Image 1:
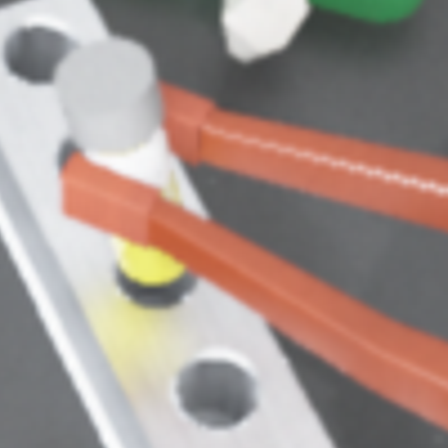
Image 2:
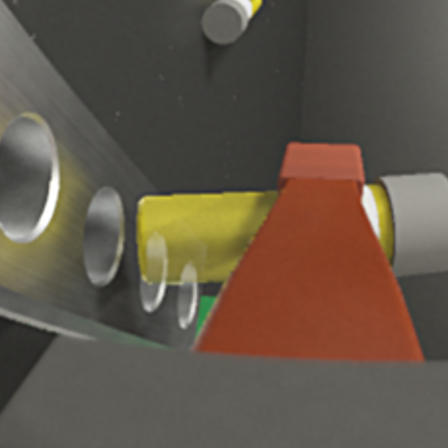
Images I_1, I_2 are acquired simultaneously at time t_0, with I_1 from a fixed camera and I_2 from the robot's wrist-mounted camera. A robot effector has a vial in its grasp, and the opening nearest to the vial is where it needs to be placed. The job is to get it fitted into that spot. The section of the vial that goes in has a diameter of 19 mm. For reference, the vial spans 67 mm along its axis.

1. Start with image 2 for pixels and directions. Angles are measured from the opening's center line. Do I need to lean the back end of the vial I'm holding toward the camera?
Yes.
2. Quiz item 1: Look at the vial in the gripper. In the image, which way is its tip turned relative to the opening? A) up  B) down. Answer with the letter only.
B
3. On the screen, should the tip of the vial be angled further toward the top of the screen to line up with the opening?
Yes
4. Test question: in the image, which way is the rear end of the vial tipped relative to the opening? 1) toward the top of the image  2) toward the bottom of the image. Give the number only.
1
